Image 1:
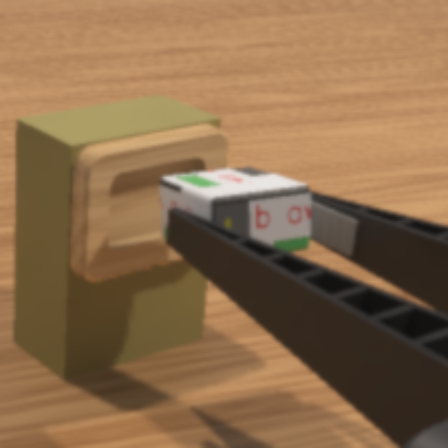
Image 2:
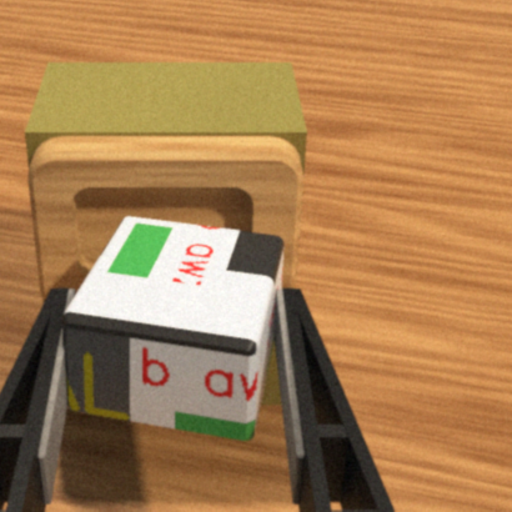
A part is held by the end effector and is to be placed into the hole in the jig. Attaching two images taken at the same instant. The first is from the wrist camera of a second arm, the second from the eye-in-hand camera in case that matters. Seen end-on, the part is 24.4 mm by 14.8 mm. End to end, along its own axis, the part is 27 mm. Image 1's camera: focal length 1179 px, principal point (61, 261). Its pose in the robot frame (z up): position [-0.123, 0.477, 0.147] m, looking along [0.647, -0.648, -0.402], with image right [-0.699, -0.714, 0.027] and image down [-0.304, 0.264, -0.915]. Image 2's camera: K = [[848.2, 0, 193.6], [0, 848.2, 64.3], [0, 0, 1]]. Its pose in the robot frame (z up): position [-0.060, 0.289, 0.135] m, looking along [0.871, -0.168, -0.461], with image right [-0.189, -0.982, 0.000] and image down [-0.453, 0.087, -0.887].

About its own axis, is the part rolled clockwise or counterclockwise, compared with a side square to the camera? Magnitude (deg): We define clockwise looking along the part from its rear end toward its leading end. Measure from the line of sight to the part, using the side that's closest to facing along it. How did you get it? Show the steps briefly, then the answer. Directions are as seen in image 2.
Across its leading end, its midline runs from (129, 256) to (276, 276)
Square to the camera, that would run from (132, 237) to (271, 296)
So it's rolled about 18° counterclockwise
Answer: counterclockwise, 18°
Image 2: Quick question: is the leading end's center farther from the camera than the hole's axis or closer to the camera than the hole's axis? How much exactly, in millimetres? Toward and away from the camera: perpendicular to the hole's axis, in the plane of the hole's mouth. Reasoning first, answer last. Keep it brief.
Image 2: leading end at (201, 266), hole at (163, 235)
Image 1: leading end at (205, 201), hole at (157, 202)
Let g be the gap along the axis, d the offset away from image 2's camera, and s the offset to the right in image 2
s ≈ 6.1 mm
In image 2 it looks 4.3 mm out along the axis: 0.63 g + 0.78 d - 0.03 s = 4.3
In image 1 it looks -5.3 mm across the axis (down is positive): 0.87 d - 0.49 s = -5.3
Solving: g = 10.4 mm, d = -2.7 mm
Answer: closer, 2.7 mm
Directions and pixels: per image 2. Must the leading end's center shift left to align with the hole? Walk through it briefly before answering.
Leading end at (201, 266), hole at (163, 235)
Gap along the axis ≈ 10.4 mm
Pushed straight in, it lands at (201, 223)
Its miss has a component of 37.5 px right
Scale that way ≈ 6.18 px/mm
Offset = 37.5 / 6.18 = 6.1 mm
Answer: yes
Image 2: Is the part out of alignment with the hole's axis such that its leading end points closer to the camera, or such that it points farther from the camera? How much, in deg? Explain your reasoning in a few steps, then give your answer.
If it were straight, the part would be seen about 41° from end-on
It's seen about 33° from end-on
Its rear end leans 41 - 33 = 8° closer to the camera, so its leading end points farther from the camera
Answer: farther, 8°
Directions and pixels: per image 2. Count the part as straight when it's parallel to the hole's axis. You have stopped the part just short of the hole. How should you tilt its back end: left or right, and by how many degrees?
Right, 13°
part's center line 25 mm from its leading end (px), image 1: (259, 223)
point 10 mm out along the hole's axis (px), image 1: (183, 216)
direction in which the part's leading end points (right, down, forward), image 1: [-0.35, -0.23, 0.91]
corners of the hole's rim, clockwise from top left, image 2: (70, 187), (254, 187), (250, 281), (78, 281)
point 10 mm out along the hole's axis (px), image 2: (161, 277)
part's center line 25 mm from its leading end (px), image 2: (159, 373)
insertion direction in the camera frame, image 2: [0.00, -0.46, 0.89]
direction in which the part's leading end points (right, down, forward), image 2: [0.22, -0.30, 0.93]
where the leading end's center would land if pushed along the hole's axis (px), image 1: (178, 188)
